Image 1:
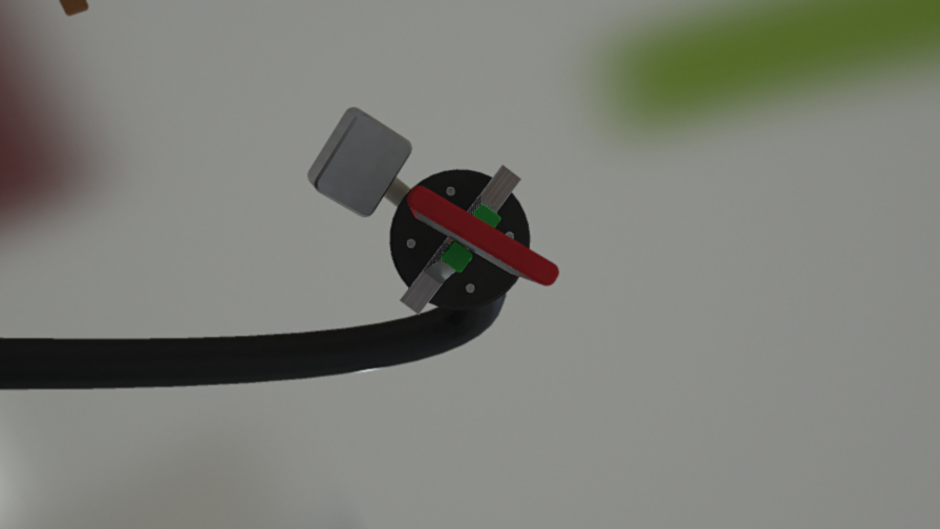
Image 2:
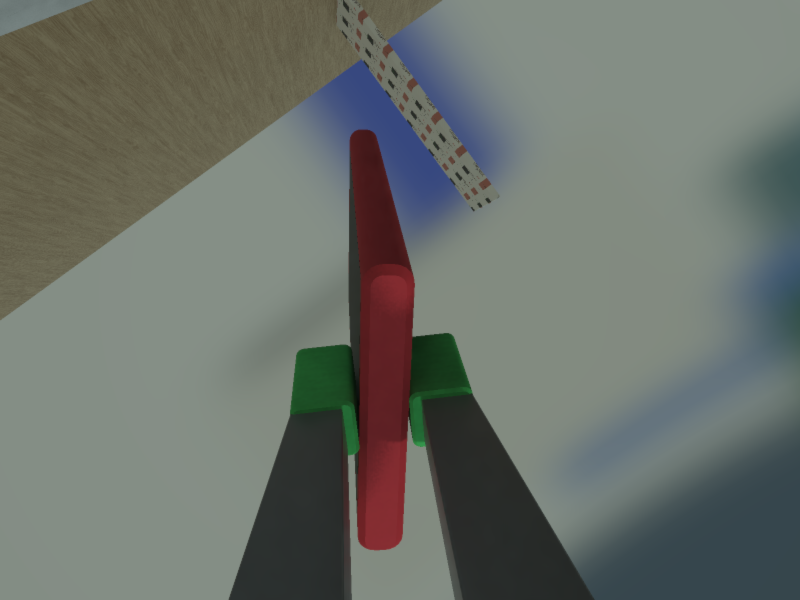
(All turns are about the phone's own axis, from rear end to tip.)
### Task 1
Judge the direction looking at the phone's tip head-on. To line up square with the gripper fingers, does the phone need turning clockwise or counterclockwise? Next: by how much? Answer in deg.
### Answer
clockwise, 7°

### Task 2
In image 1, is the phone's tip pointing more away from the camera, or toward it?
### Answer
toward

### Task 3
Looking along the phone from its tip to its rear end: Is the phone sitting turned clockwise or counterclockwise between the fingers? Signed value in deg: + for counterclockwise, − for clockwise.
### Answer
+7
